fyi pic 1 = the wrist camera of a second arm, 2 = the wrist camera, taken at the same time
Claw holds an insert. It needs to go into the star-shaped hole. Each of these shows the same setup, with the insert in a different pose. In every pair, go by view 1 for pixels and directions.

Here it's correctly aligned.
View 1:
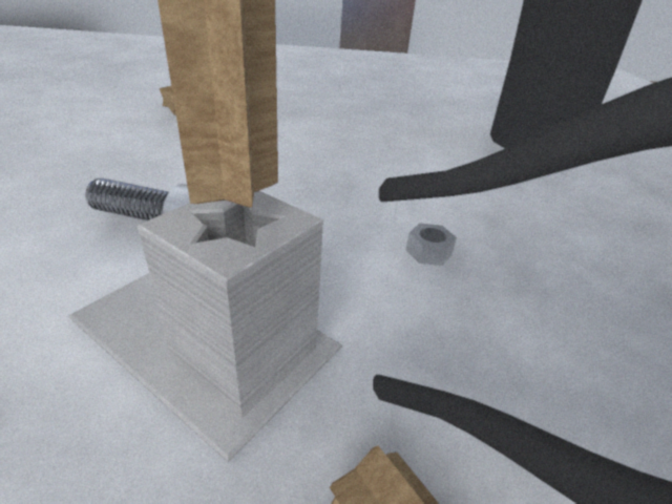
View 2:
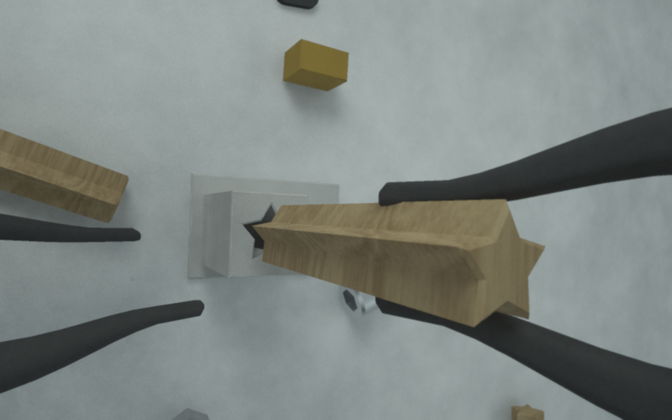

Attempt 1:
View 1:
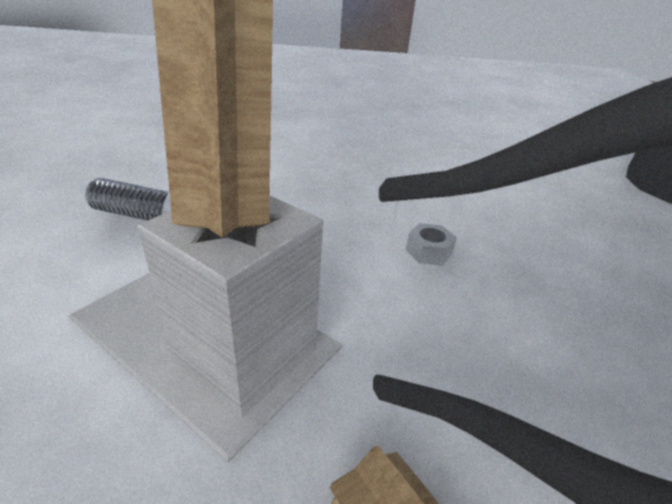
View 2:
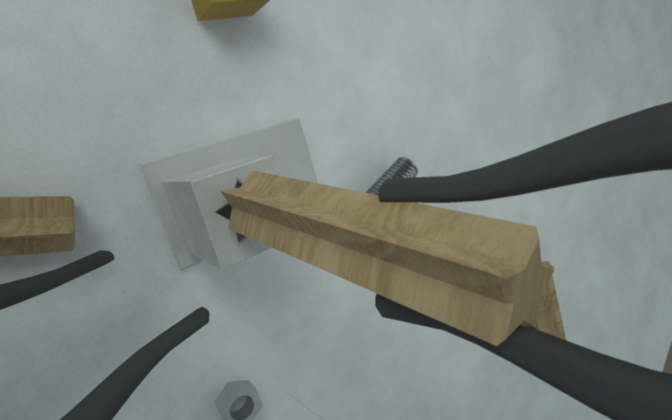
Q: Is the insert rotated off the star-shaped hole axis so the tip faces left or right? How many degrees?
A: left, 3.8 deg
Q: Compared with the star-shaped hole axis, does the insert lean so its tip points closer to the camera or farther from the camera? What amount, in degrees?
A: closer, 9.6 deg
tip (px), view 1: (222, 221)

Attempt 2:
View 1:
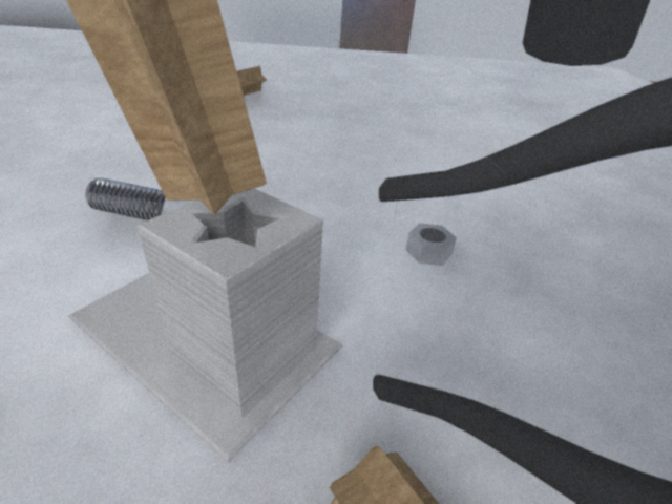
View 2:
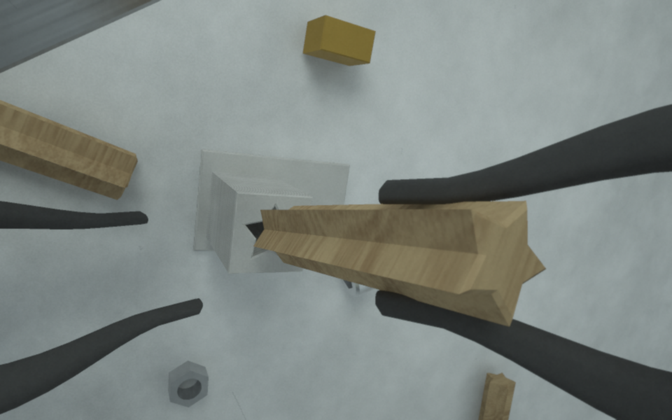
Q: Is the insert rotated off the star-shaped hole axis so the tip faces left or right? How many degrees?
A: right, 11.7 deg
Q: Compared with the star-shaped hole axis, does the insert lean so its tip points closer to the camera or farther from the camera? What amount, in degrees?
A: farther, 7.4 deg
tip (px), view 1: (219, 185)
